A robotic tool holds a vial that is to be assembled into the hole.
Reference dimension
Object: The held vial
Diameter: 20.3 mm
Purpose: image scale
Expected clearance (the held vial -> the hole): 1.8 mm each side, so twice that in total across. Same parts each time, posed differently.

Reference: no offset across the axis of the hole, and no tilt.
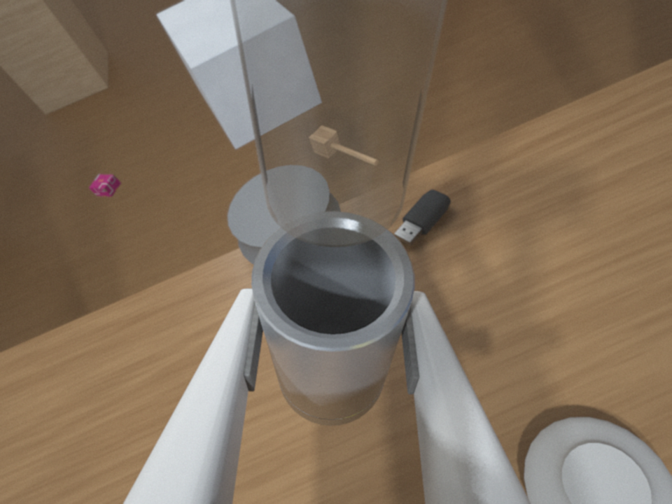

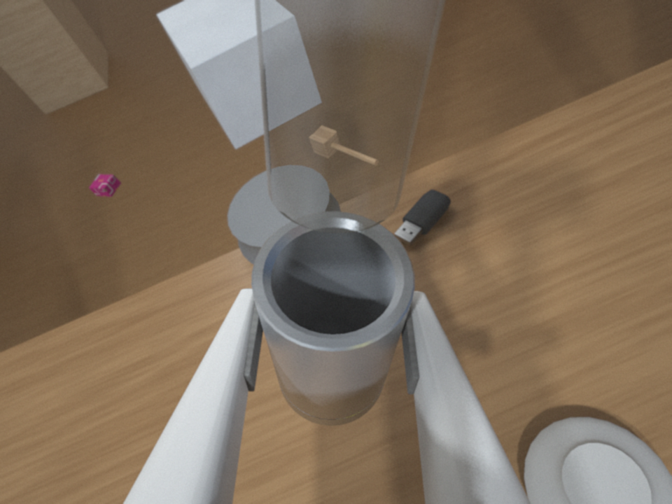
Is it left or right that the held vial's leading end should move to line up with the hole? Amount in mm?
0 mm
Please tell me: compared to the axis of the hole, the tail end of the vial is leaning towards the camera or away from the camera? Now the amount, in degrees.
Away, 7 degrees
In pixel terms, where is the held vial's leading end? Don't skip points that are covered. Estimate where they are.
(334, 190)
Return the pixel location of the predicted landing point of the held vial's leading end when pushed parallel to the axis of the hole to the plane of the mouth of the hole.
(333, 261)
